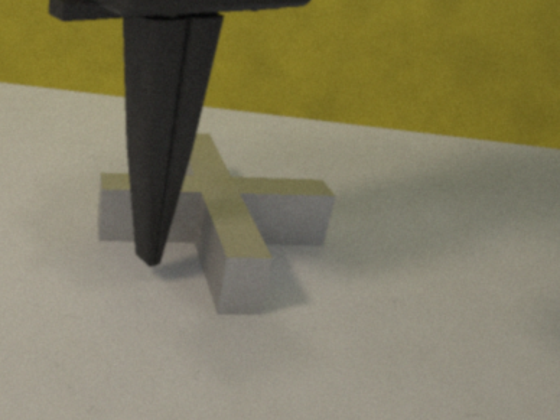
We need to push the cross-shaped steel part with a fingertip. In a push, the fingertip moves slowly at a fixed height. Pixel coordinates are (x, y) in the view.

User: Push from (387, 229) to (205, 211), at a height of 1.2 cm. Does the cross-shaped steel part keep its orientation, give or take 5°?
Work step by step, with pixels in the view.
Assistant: In the view, it goes mostly left.
The center of mass is at (212, 209).
The push's line passes through the center of mass.
Pushing left, through the center of mass, slides it with almost no turn.
Answer: Yes.
